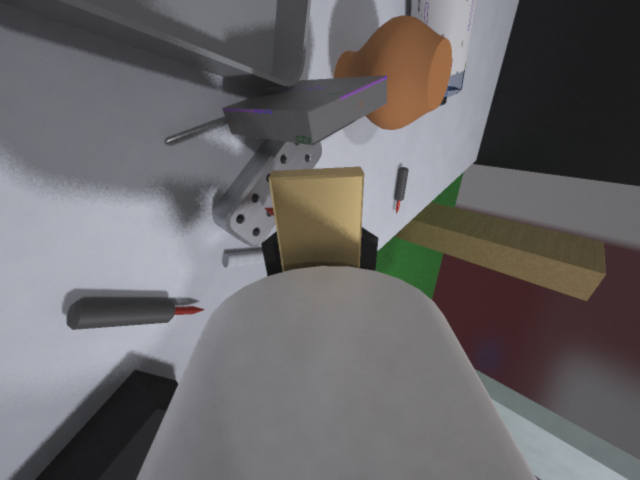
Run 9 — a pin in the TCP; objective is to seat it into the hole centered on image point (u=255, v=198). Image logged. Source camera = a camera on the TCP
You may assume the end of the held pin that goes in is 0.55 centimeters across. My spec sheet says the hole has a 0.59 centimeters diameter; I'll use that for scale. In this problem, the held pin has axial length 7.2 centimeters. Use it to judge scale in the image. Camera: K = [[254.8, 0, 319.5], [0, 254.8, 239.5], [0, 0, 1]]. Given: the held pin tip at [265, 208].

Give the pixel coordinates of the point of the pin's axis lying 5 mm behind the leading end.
[269, 210]
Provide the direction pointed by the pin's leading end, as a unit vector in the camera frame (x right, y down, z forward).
[-0.75, -0.32, 0.57]
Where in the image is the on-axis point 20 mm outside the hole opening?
[275, 205]
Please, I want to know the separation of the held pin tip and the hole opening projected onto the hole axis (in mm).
3
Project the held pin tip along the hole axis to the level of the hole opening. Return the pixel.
[262, 207]
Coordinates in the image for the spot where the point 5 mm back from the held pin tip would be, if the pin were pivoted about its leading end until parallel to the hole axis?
[269, 210]
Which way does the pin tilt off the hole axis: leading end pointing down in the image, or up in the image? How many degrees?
0.0 degrees
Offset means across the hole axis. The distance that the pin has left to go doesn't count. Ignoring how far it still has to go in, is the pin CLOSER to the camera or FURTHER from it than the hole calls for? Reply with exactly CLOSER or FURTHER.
FURTHER
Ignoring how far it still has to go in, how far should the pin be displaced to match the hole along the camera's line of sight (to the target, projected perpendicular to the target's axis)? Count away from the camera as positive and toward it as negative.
-8 mm
